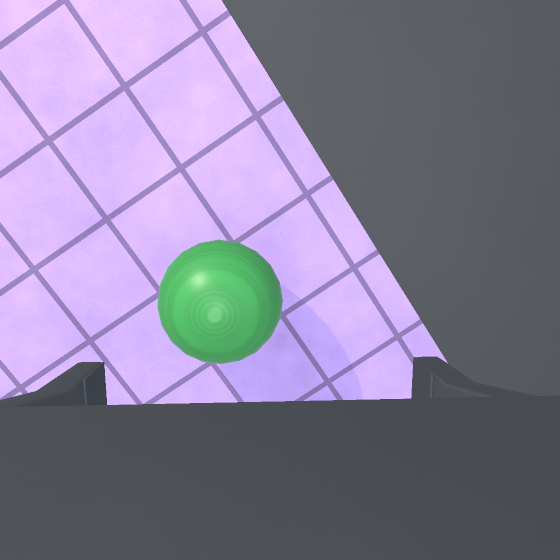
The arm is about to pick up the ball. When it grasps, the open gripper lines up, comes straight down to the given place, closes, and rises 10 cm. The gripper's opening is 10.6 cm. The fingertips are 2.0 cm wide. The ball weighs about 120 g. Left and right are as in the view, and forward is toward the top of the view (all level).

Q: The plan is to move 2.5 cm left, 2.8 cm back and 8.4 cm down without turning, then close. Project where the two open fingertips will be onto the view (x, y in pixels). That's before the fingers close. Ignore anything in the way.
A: (120, 375) and (311, 371)

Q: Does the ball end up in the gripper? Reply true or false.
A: false

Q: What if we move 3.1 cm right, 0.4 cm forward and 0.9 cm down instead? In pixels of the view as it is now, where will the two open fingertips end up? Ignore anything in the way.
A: (202, 366) and (484, 362)
